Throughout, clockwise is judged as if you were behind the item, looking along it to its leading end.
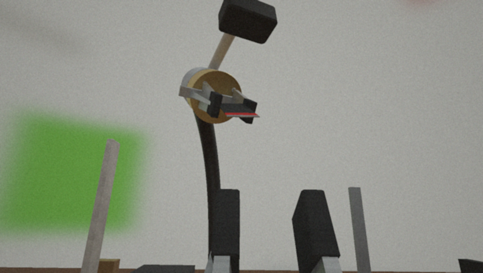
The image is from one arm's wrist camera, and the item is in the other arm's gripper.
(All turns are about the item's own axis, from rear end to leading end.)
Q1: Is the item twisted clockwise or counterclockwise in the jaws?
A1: Clockwise
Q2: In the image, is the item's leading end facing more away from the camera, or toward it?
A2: Toward
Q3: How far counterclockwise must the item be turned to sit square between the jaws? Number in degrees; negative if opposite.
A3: 9.9
